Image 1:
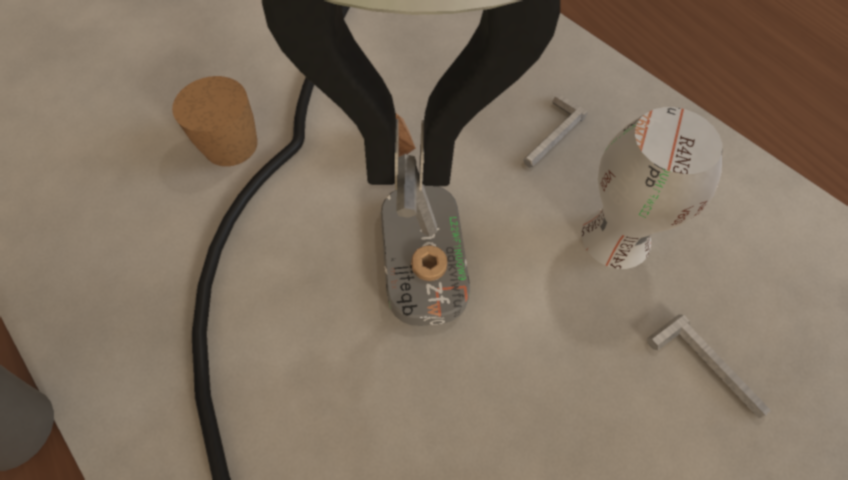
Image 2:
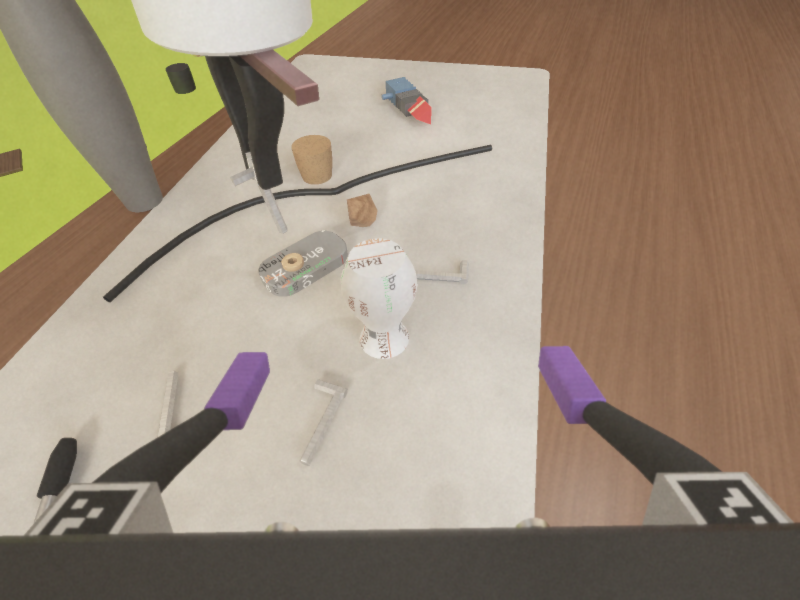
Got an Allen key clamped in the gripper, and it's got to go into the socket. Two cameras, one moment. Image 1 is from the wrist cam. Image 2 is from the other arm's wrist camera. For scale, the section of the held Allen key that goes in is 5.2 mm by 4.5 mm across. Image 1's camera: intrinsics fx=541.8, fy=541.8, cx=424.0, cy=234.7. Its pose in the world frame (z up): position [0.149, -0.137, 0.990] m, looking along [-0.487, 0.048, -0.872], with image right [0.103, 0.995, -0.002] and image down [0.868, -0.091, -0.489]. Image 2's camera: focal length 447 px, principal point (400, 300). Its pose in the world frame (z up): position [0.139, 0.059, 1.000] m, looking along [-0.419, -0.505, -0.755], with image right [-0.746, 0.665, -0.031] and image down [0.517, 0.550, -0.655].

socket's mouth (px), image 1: (429, 260)
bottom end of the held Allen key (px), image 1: (430, 229)
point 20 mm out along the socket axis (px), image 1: (429, 232)
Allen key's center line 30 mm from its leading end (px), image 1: (411, 181)
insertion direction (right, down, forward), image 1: [0.00, 0.49, 0.87]
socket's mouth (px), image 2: (292, 259)
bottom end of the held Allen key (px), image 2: (283, 231)
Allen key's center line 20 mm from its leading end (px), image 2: (269, 199)
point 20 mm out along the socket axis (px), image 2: (284, 233)
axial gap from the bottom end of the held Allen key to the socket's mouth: 21.7 mm
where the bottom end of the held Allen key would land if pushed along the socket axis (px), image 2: (292, 260)
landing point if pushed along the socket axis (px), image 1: (429, 260)

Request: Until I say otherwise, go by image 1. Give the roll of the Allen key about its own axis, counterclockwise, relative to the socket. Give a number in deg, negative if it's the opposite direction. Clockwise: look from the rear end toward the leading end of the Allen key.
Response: -6

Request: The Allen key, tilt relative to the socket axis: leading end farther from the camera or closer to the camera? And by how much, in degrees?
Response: farther, 4°

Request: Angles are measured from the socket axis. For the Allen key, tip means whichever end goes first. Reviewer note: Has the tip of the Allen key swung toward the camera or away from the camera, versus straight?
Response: The tip has swung 4° away from the camera.

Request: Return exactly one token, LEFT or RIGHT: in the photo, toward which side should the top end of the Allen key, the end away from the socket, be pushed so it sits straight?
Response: RIGHT

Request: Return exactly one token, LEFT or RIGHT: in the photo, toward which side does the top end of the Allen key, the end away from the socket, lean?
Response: LEFT

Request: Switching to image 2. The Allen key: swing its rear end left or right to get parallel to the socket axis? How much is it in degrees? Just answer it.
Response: right, 7°

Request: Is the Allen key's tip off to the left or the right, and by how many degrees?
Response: The right, 7°
